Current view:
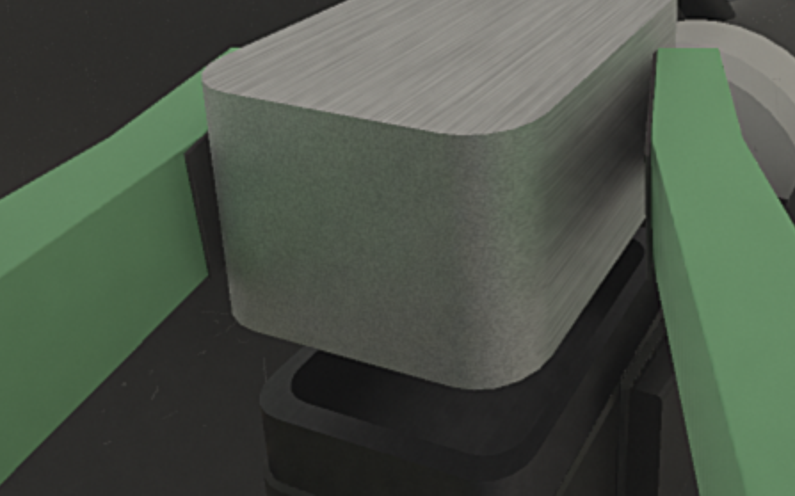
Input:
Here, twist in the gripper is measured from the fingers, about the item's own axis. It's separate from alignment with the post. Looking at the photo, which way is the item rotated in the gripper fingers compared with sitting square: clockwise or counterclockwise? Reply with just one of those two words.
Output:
clockwise
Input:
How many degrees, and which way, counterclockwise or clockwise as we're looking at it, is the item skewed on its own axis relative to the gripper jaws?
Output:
18 degrees clockwise
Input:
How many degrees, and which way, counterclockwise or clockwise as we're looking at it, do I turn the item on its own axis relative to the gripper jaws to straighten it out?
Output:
18 degrees counterclockwise
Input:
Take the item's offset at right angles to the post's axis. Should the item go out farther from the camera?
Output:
No
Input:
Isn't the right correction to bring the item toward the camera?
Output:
Yes
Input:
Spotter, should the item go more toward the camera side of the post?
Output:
Yes
